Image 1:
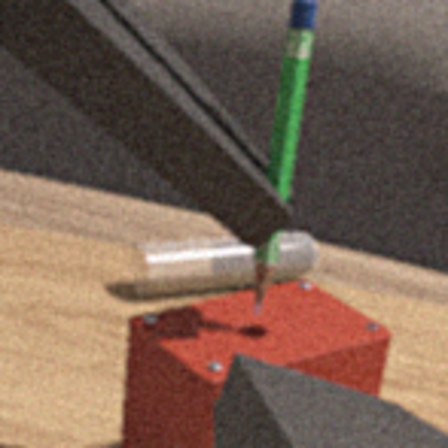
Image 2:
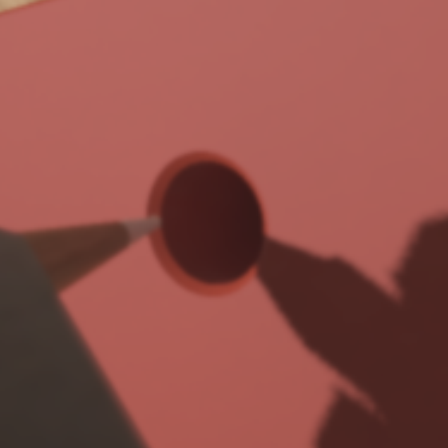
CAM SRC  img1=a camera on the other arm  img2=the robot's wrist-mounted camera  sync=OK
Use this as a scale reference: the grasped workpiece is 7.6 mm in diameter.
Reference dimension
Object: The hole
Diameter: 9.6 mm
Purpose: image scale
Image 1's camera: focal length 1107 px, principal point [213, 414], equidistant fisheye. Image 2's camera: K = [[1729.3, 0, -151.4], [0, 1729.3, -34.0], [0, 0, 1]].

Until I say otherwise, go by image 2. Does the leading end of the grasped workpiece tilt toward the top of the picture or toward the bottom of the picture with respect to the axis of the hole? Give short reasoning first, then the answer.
Leading end at [157, 221]
10 mm back along its center line: [62, 256]
If it were straight, that would be at [73, 234]
The difference has a component of 19.8 px toward the bottom of the picture
At about 14.19 px/mm, that's 19.8 / 14.19 = 1.4 mm
Its tail end leans asin(1.4 / 10) = 8° that way, so its leading end points toward the top of the picture
So: up

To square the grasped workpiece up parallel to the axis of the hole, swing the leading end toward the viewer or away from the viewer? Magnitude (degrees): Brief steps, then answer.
If it were straight, the grasped workpiece would be seen about 37° from end-on
It's seen about 46° from end-on
Its tail end leans 46 - 37 = 9° away from the viewer, so its leading end points toward the viewer
So: away, 9°

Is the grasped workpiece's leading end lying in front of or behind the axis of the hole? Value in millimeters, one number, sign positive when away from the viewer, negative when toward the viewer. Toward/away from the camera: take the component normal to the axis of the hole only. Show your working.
Image 2: leading end at [157, 221], hole at [205, 223]
Image 1: leading end at [256, 315], hole at [251, 329]
Let g be the gap along the axis, d the offset away from image 2's camera, and s the offset downward in image 2
s ≈ -0.7 mm
In image 2 it looks 3.5 mm out along the axis: 0.58 g + 0.82 d = 3.5
In image 1 it looks 4.4 mm out along the axis: 0.9 g + 0.29 d + 0.34 s = 4.4
Solving: g = 4.9 mm, d = 0.8 mm
So: 0.8

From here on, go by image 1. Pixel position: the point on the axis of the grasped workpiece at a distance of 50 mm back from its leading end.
[282, 150]

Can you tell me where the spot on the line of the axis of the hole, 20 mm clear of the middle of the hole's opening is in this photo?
[259, 269]

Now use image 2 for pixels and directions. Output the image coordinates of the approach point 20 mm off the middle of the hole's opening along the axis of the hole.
[36, 250]

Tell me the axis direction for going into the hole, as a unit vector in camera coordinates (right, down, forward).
[0.72, 0.01, 0.69]

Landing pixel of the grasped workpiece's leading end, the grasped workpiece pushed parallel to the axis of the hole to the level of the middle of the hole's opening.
[195, 216]

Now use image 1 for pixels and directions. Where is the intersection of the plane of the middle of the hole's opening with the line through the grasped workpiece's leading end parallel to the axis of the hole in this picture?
[254, 330]
